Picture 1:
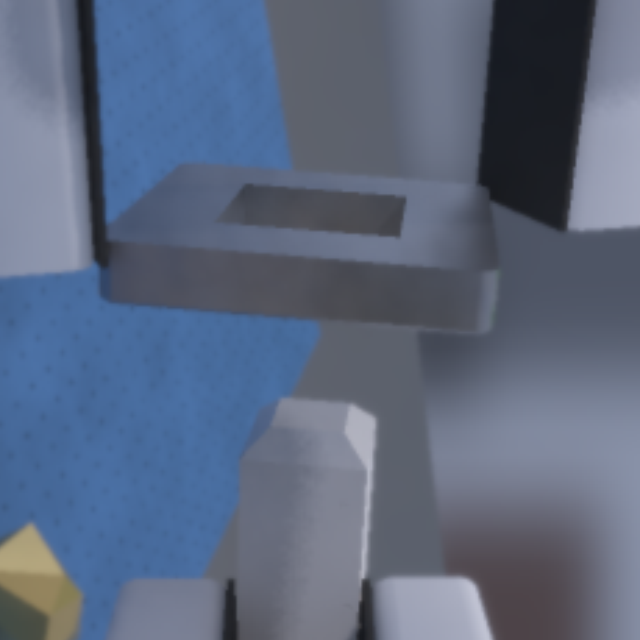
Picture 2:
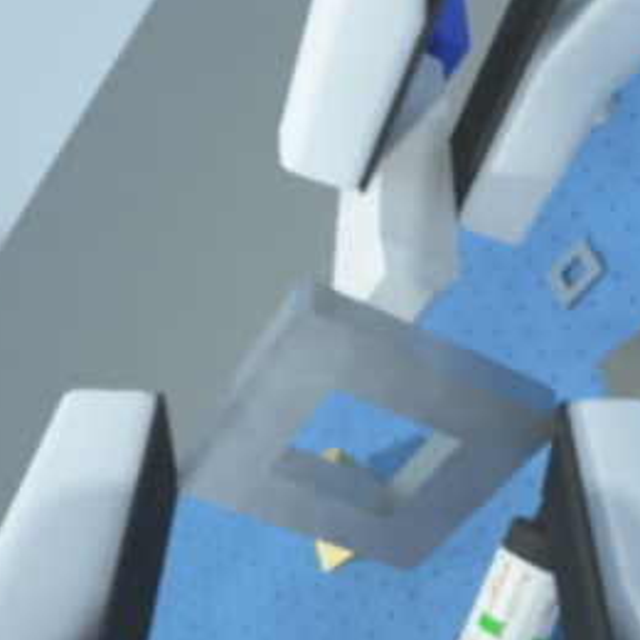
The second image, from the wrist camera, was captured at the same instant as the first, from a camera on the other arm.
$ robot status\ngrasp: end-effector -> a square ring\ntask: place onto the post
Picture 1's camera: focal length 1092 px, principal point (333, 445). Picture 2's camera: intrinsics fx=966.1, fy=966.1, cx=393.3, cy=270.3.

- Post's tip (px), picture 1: (311, 414)
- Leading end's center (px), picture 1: (314, 265)
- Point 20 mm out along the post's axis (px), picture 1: (322, 149)
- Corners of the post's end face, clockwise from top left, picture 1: (280, 397), (350, 403), (344, 432), (270, 426)
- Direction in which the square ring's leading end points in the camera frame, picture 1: [-0.06, 0.90, 0.43]
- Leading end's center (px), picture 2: (363, 421)
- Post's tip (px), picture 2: (395, 301)
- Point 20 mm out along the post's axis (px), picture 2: (396, 456)
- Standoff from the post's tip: 9.5 mm
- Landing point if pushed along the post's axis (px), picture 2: (366, 354)
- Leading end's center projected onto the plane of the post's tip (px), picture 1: (309, 375)

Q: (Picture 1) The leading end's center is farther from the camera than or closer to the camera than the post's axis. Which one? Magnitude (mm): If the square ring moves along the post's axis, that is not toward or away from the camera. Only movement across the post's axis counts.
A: 8.0 mm farther

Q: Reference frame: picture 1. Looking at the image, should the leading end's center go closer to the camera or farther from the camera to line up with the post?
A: Closer

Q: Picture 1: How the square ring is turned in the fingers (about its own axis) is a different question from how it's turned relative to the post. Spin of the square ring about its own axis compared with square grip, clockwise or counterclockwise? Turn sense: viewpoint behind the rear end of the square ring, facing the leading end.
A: Clockwise

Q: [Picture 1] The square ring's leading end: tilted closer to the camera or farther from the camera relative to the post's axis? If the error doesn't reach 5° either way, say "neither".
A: neither

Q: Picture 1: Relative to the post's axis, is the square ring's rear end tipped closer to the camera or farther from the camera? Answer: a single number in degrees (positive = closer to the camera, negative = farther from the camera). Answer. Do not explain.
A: 0
